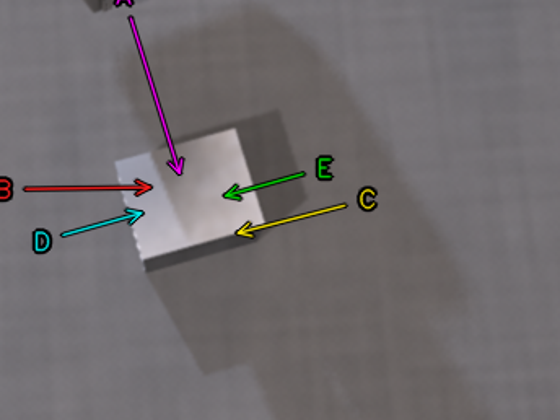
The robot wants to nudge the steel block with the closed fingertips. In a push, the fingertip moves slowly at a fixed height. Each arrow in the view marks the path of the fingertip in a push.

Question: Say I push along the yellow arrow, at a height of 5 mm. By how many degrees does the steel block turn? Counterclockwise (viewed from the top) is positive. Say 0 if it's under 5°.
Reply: -16
